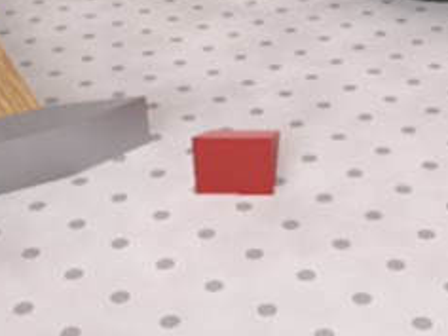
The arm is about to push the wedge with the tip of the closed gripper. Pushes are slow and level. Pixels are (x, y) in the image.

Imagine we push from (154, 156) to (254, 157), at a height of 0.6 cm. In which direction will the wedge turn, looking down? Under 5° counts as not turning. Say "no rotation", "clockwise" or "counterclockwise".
clockwise
